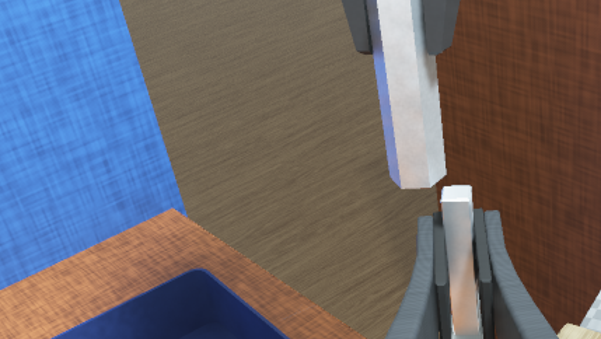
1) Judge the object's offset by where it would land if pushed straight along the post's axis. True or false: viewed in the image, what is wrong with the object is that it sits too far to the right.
False
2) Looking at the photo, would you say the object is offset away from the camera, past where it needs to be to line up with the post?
Yes
